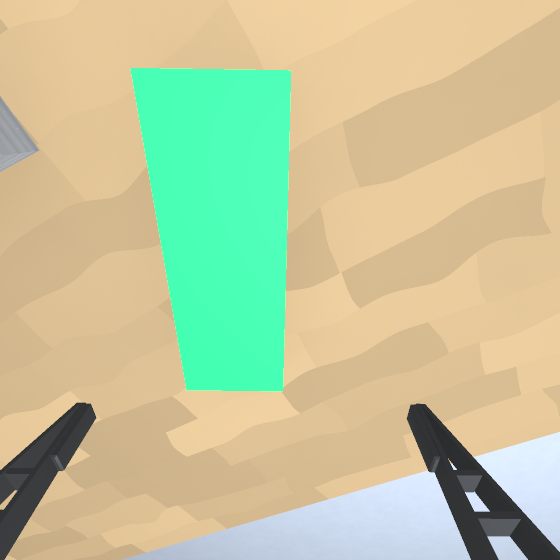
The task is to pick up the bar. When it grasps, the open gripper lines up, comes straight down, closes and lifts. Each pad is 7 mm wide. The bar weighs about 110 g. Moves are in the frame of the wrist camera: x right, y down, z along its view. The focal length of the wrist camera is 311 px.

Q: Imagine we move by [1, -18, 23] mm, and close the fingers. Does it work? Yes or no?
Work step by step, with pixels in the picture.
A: Open fingertips: [131, 342] and [387, 343]
Their height above the table: 24 mm
Way in: clear.
Between the pads: nothing. They close 2 mm short of it.
Answer: No

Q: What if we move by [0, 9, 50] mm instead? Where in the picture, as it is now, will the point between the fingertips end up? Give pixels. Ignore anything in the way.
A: [260, 385]

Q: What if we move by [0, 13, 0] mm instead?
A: [251, 450]

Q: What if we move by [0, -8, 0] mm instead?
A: [251, 387]

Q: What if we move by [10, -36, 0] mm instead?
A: [279, 305]

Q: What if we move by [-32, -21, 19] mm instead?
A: [175, 337]

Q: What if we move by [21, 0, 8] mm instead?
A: [311, 401]

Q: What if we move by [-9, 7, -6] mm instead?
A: [222, 440]

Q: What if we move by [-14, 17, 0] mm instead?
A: [210, 459]
